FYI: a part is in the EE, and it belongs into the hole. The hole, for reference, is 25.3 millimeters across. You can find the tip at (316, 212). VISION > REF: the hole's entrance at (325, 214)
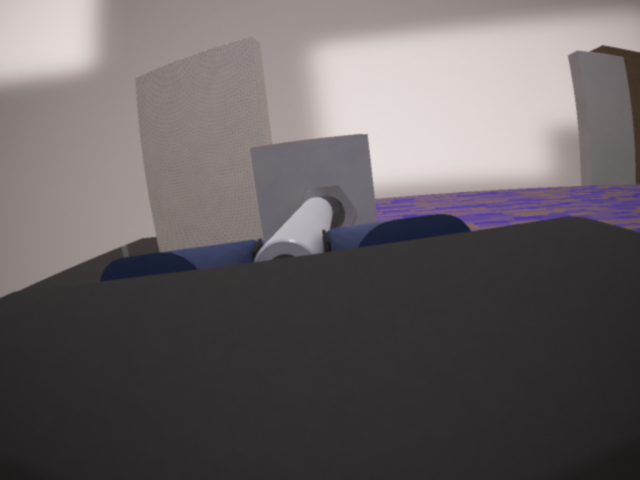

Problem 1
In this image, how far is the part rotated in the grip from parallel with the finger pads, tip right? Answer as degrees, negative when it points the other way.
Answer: 7.4

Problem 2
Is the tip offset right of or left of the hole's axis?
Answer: Left

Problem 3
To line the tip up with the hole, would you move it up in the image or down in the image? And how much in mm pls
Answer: Down, 1.6 mm

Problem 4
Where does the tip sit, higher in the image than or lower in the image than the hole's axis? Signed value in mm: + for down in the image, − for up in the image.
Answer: -1.6

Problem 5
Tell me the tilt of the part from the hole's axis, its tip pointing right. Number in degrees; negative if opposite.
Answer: 7.5

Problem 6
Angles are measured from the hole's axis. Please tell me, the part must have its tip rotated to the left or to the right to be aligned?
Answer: To the left.
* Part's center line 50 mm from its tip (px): (309, 227)
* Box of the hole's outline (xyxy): [306, 195, 345, 234]
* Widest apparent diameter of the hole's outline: 39 px
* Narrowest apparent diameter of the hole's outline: 38 px
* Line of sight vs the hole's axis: 9.7 deg
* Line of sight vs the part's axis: 9.3 deg
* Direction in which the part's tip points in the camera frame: [0.06, -0.23, 0.97]
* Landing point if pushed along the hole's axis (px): (316, 212)
